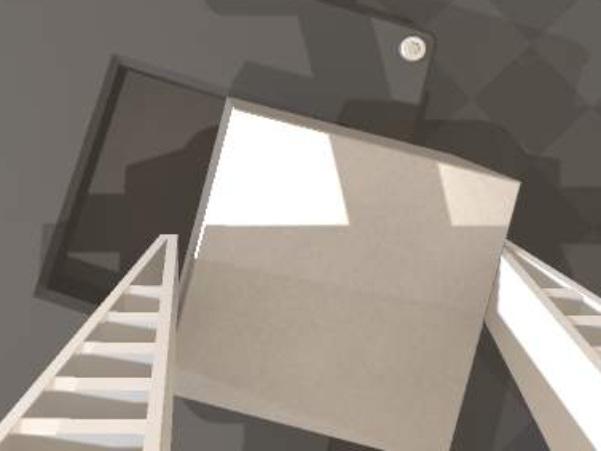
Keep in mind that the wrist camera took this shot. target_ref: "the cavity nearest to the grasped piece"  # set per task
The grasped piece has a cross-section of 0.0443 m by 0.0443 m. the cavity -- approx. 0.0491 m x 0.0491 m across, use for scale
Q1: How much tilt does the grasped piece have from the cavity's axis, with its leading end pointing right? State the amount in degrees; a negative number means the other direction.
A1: 0
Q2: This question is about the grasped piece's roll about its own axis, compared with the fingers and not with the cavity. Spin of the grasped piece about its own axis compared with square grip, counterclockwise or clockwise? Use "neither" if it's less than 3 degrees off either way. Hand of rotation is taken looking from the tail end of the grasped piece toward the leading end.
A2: Clockwise
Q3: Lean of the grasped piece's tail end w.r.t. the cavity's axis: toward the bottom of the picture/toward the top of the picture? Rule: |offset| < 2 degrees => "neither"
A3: Down
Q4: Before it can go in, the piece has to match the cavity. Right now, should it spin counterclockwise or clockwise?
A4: clockwise
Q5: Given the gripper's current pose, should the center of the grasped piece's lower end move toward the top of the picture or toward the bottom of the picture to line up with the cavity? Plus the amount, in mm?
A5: 4.1 mm up
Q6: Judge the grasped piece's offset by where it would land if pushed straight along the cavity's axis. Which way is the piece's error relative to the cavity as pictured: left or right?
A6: Right
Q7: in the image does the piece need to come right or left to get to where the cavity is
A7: left
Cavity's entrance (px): (193, 209)
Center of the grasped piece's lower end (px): (310, 236)
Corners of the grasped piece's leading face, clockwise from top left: (227, 96), (451, 154), (392, 377), (169, 318)
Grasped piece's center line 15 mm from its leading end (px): (326, 264)
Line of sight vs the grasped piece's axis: 20 degrees
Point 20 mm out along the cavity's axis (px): (191, 224)
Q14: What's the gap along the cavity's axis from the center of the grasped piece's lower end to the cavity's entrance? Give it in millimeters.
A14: Hard to tell when looking along the axis: about 2 to 15 mm. A look from the side would help.
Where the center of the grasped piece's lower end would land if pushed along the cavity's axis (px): (303, 230)
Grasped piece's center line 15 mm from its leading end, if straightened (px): (326, 252)
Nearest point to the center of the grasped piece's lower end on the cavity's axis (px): (192, 215)
